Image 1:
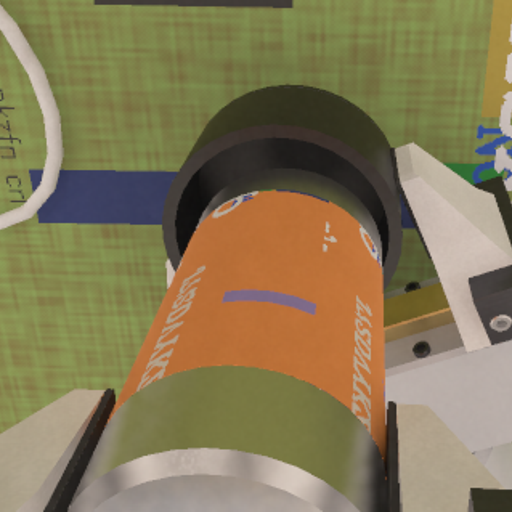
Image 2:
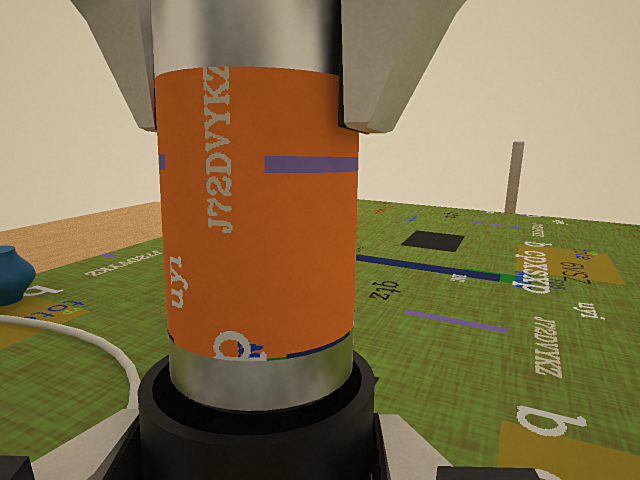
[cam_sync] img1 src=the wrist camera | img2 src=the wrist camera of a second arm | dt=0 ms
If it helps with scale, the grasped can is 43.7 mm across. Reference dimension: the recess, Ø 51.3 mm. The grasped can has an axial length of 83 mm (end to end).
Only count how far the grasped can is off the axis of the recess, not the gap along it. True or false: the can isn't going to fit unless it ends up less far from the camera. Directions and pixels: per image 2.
False
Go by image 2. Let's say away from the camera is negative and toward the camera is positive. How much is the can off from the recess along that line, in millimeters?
+2.5 mm
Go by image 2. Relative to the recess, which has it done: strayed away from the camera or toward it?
toward
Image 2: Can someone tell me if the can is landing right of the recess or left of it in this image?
It's landing right of it.
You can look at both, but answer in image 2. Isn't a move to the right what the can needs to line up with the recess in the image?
No
